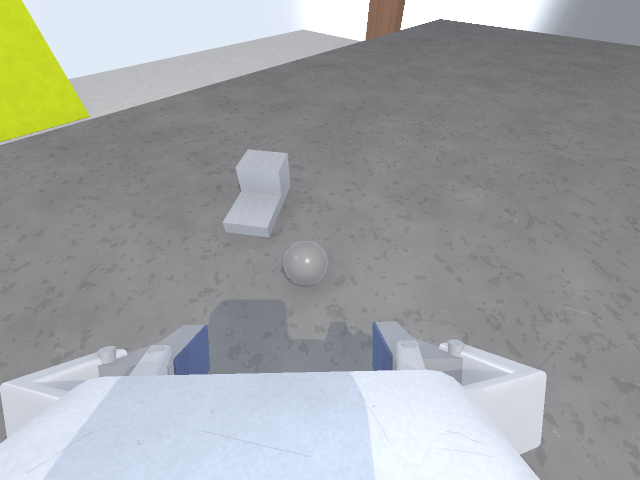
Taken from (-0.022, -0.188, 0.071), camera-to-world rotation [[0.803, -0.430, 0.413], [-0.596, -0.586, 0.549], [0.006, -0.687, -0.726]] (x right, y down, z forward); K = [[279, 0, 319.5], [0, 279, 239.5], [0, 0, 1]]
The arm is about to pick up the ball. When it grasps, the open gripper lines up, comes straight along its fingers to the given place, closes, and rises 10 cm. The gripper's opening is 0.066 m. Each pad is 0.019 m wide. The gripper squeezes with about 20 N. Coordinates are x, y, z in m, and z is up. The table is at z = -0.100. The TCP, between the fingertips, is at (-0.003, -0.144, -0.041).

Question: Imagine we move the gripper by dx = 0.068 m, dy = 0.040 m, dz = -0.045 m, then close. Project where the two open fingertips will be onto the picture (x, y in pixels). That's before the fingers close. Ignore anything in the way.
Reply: (299, 270) and (393, 269)

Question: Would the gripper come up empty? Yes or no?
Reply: Yes
